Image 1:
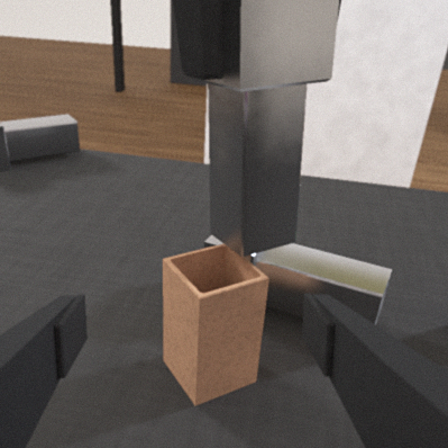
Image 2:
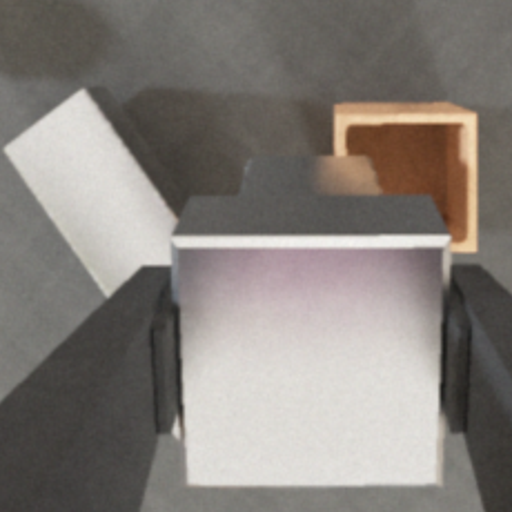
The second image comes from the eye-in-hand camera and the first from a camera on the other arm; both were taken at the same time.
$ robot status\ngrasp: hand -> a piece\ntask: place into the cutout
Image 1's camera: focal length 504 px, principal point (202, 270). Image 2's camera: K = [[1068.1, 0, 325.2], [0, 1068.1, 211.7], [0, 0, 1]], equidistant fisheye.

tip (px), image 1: (252, 237)
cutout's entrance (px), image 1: (214, 267)
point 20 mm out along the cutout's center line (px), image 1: (217, 217)
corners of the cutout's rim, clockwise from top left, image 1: (169, 259), (226, 244), (262, 276), (201, 294)
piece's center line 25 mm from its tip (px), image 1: (253, 173)
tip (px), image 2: (310, 216)
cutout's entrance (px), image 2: (407, 183)
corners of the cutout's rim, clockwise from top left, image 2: (345, 123), (468, 122), (467, 243), (346, 245)
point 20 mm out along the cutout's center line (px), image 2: (415, 196)
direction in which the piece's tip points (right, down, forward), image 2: [-0.01, -0.23, 0.97]
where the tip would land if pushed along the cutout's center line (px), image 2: (310, 212)
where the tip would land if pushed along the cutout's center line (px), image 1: (251, 248)
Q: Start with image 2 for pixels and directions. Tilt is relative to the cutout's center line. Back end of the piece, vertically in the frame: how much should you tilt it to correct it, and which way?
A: 5°, up
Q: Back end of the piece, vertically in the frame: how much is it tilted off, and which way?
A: 5°, down
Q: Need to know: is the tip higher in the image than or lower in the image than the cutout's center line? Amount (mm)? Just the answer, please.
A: 5.9 mm lower
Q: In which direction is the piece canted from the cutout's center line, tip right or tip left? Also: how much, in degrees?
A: 1 degree left
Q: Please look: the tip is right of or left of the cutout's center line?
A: left
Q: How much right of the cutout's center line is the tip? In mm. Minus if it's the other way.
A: -19.4
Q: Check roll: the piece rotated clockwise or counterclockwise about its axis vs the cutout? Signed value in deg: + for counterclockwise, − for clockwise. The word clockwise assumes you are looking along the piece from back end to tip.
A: -1
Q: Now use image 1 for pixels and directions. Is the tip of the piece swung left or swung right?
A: It's swung right.
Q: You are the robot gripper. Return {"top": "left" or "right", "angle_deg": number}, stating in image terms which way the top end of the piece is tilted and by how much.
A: {"top": "left", "angle_deg": 4}
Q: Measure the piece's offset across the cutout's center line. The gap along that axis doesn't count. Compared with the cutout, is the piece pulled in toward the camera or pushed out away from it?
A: Pushed out
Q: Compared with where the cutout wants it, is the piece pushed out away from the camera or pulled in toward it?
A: Pushed out
